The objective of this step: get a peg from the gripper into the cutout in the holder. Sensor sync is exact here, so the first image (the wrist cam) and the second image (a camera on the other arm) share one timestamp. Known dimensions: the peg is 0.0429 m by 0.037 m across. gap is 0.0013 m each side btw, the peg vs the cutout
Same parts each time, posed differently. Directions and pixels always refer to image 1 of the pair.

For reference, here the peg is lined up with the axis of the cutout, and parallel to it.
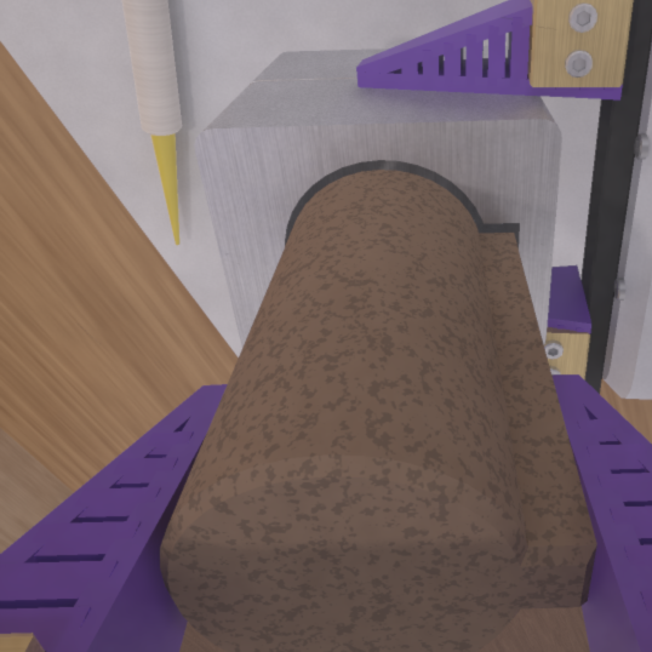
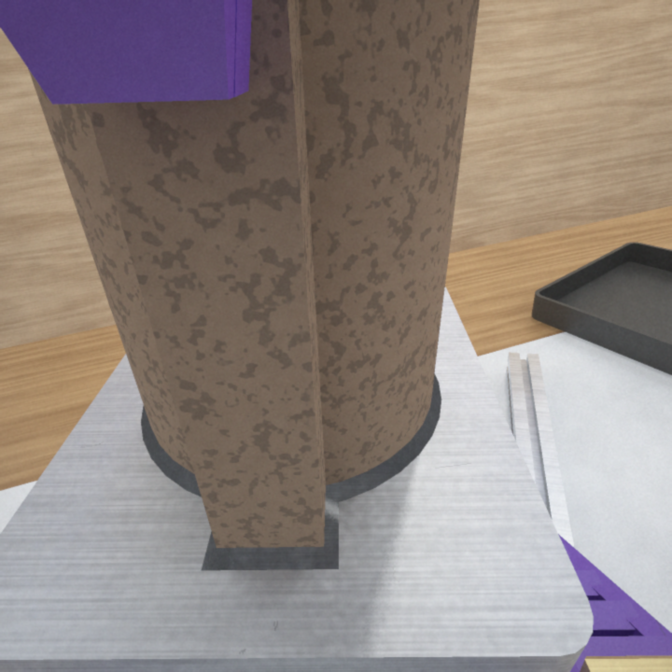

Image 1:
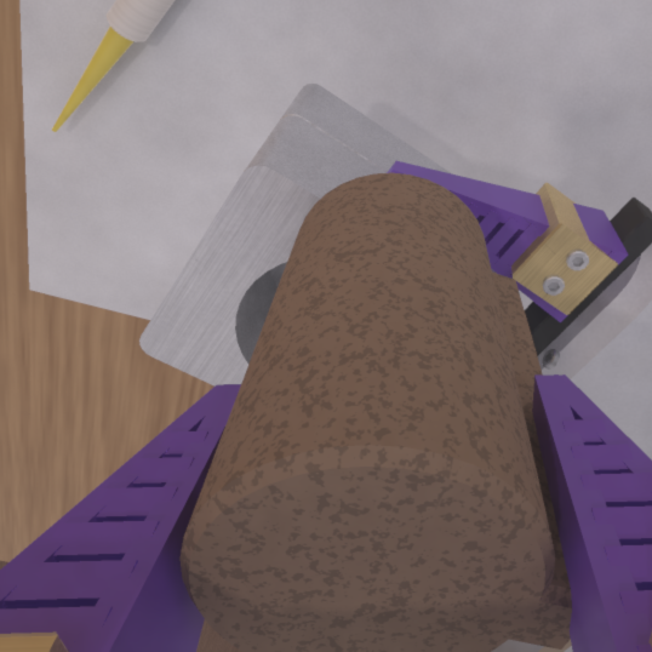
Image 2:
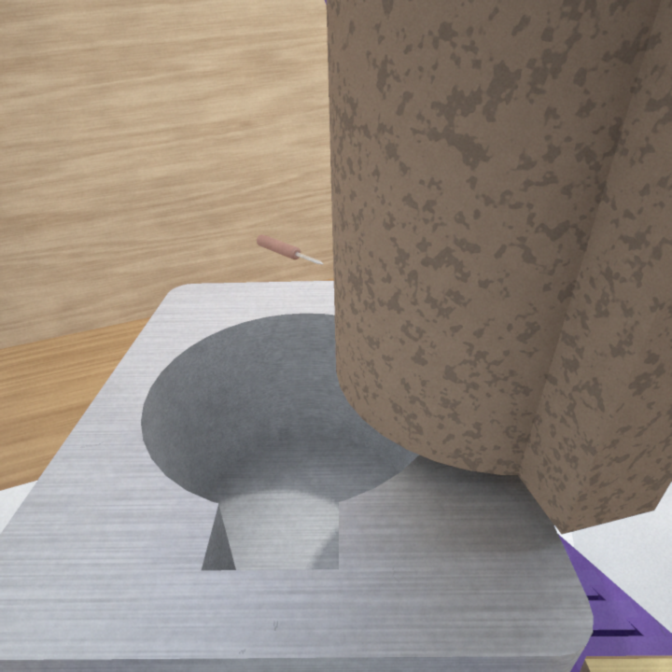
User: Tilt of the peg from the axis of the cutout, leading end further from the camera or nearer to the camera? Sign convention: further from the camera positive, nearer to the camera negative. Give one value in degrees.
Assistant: 0

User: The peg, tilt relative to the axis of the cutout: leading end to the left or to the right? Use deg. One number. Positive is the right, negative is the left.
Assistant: 0

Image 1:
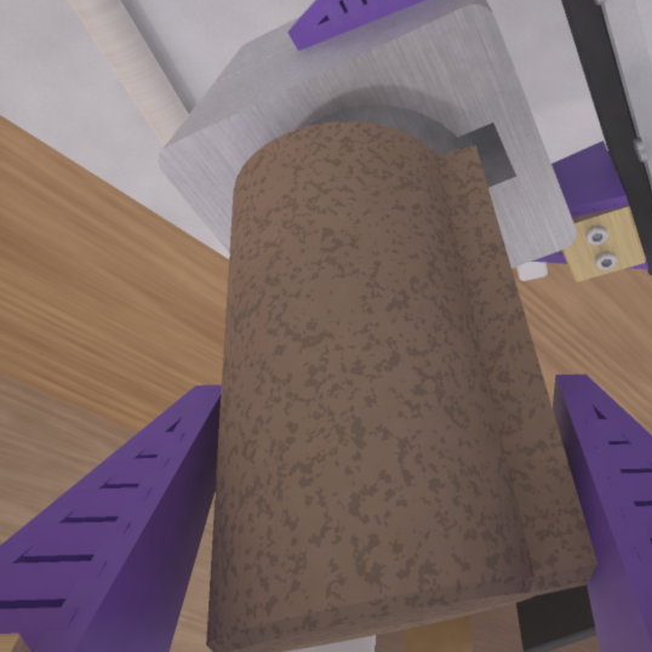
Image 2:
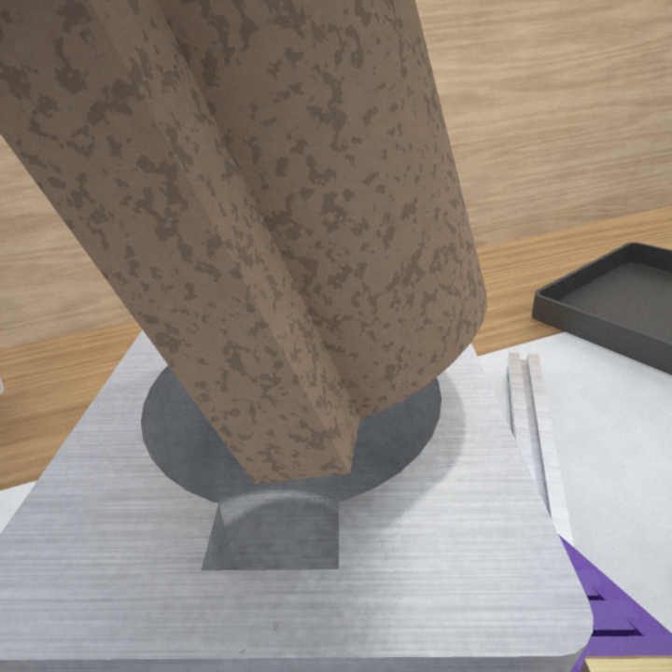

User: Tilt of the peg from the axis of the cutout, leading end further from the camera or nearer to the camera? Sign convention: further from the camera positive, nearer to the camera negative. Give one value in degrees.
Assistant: -18

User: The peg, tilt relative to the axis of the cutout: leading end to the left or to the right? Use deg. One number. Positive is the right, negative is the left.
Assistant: -10

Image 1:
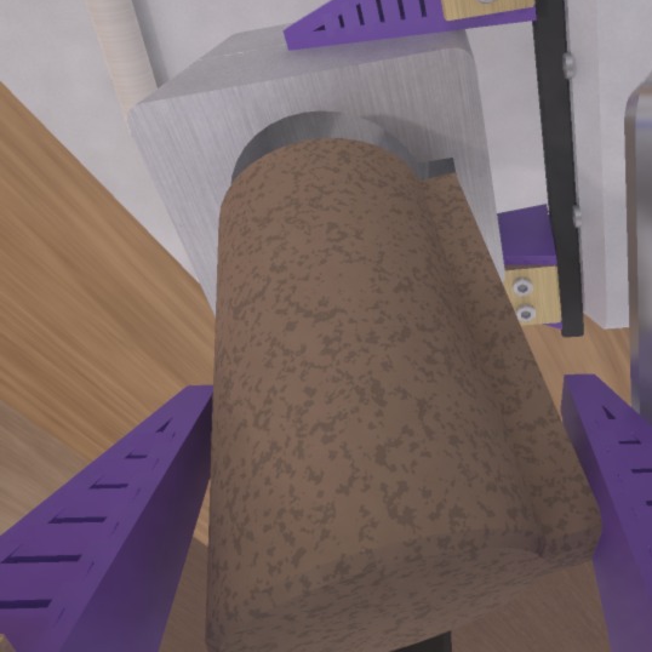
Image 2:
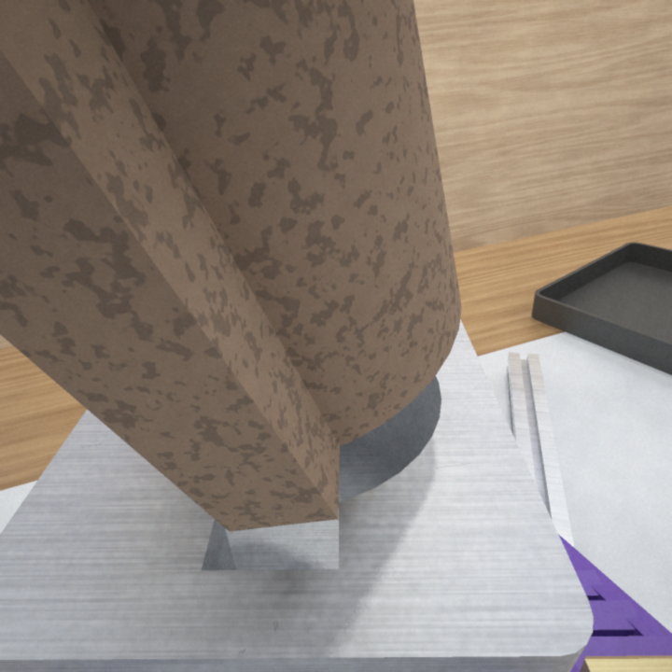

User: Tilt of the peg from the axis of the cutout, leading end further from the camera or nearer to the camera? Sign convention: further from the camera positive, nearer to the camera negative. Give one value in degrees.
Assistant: -9

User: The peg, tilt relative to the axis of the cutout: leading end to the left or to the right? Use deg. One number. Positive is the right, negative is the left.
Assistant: -17
